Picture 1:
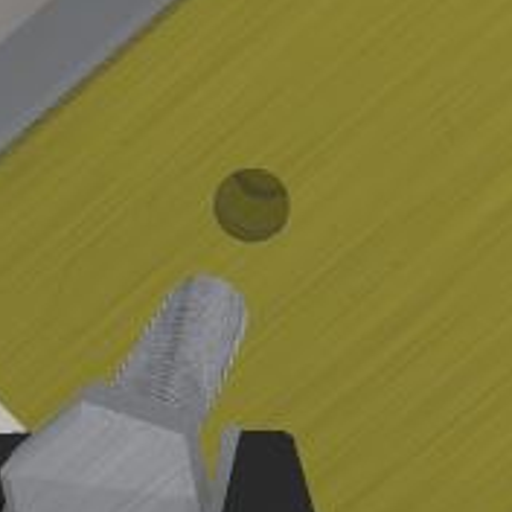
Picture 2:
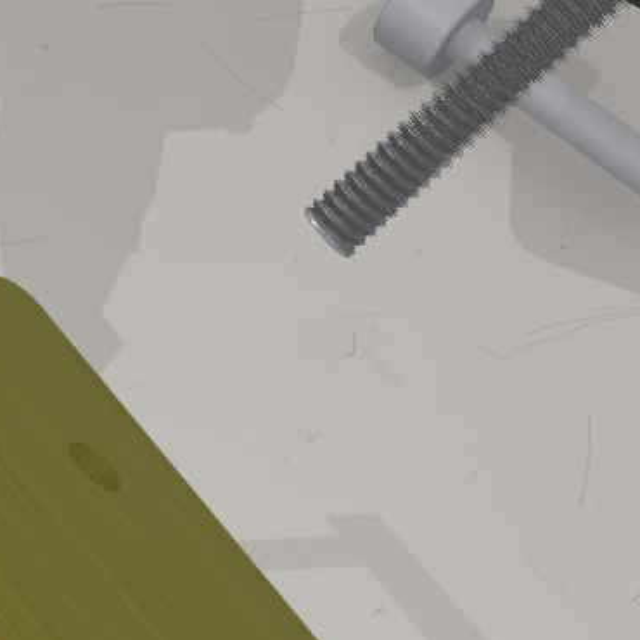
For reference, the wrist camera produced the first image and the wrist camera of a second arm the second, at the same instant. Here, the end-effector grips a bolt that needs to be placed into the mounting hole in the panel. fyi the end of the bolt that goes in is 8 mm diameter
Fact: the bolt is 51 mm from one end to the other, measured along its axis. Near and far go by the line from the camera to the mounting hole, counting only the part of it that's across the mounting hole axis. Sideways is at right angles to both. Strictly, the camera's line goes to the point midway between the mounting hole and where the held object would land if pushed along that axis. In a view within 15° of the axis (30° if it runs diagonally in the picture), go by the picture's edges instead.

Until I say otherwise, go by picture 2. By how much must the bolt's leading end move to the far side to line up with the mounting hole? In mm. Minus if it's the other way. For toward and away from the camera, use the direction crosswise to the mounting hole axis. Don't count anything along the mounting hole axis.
-0.5

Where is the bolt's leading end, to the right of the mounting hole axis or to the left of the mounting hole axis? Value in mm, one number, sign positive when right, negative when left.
0.8

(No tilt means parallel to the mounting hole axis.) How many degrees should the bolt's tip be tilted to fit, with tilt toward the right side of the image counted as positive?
4°

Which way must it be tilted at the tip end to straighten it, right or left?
right

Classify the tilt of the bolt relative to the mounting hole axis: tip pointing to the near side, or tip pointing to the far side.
Near side
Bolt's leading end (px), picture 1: (205, 316)
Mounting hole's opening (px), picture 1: (251, 205)
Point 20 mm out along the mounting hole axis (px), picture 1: (231, 260)
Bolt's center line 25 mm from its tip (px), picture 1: (162, 395)
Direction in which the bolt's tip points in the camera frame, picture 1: [0.00, -0.04, 1.00]
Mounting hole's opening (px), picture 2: (94, 466)
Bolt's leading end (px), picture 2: (325, 234)
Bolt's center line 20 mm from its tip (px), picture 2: (470, 103)
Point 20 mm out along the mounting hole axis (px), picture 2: (202, 353)
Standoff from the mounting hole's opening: 39.5 mm
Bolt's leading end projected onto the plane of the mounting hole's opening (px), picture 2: (100, 469)
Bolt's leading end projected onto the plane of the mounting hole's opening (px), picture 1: (251, 197)

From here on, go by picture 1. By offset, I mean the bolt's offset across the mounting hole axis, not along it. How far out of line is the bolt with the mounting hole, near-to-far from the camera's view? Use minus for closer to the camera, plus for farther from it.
-0.8 mm

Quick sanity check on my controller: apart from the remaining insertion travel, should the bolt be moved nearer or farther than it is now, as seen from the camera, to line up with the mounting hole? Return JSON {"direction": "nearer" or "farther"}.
{"direction": "farther"}
